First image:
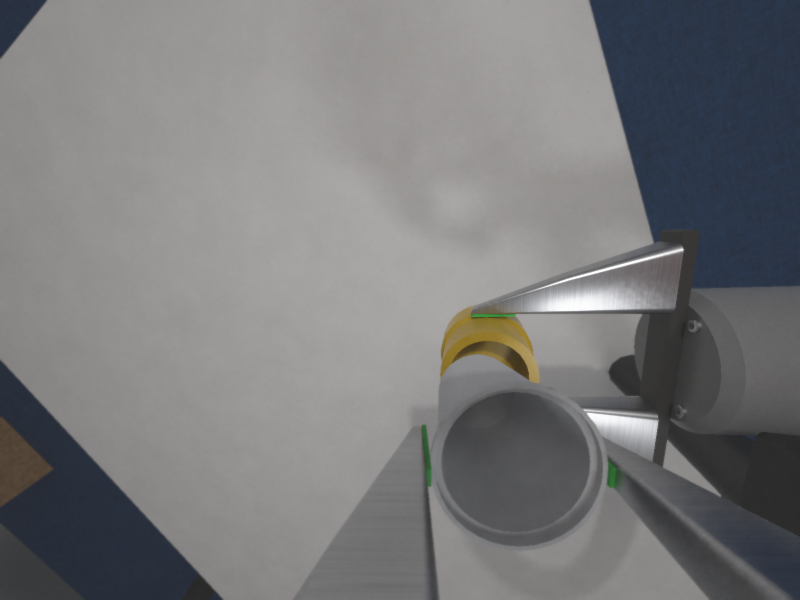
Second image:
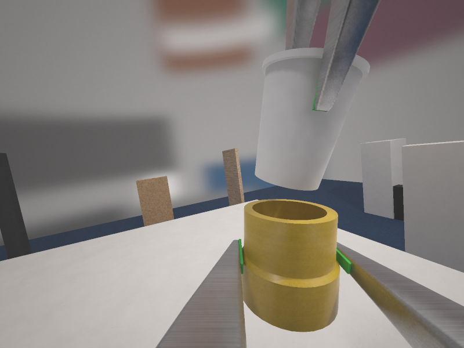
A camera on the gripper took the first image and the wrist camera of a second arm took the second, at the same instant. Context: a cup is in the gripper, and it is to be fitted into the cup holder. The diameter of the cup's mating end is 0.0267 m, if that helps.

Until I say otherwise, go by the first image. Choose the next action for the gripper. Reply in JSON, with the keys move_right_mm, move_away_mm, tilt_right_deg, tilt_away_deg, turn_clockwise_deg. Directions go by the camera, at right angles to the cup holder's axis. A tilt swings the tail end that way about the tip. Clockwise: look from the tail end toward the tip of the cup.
{"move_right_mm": 4.2, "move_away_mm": 0.3, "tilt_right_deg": -10, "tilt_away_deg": 8, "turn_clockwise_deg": 0}
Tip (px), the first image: [477, 392]
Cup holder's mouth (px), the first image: [488, 377]
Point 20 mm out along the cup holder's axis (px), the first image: [491, 406]
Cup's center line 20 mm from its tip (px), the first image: [491, 418]
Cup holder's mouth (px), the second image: [287, 208]
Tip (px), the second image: [285, 179]
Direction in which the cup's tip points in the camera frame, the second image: [-0.15, 0.96, 0.25]
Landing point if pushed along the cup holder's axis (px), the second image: [284, 205]
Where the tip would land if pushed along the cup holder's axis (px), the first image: [476, 376]

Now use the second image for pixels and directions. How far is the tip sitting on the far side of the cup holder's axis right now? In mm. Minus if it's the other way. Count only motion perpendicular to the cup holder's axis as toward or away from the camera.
4
